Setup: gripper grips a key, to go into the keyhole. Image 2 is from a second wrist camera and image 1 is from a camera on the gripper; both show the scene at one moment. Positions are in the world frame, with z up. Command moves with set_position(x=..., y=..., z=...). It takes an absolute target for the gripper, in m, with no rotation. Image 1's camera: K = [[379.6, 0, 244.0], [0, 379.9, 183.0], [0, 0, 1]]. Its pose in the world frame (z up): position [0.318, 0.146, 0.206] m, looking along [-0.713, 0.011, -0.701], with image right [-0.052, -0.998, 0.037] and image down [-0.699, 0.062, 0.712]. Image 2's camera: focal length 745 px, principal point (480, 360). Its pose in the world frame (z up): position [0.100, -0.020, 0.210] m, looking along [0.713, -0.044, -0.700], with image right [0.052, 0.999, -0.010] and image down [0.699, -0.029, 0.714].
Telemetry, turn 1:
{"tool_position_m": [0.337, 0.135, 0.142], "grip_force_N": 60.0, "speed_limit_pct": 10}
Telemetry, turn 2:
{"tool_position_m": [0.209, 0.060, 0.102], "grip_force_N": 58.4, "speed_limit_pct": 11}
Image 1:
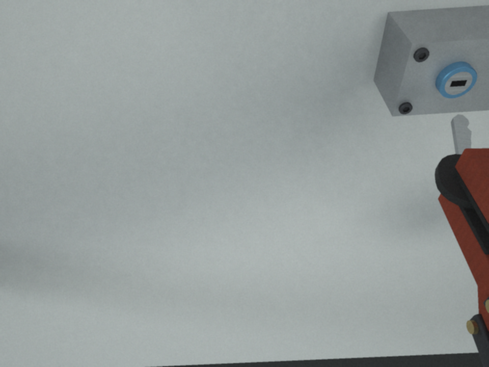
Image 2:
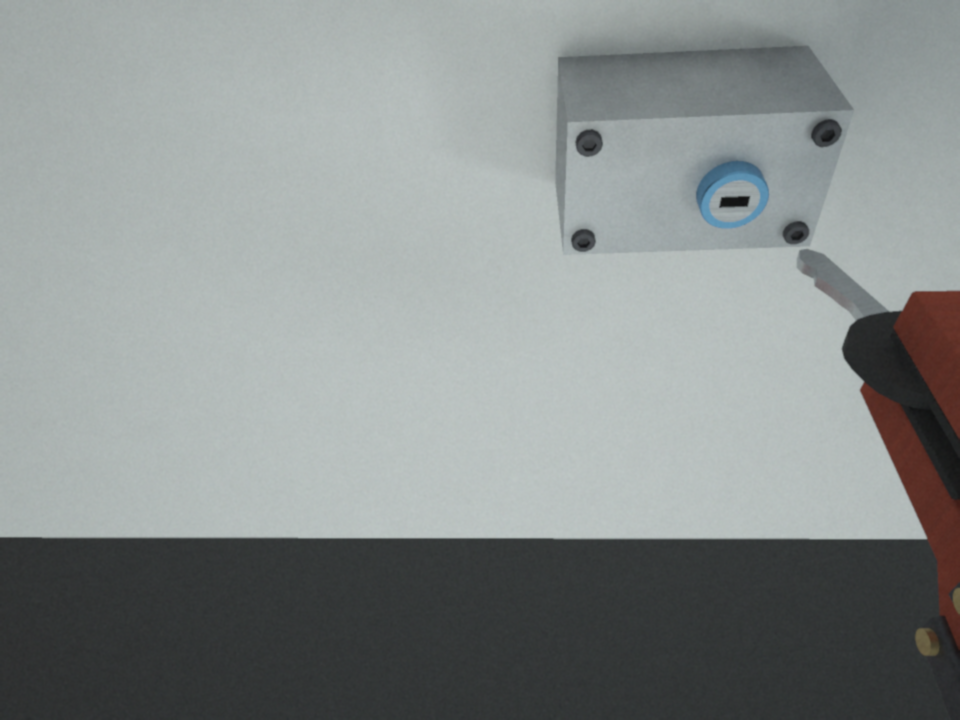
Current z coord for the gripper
0.102

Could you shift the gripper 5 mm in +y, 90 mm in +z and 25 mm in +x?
set_position(x=0.234, y=0.065, z=0.192)
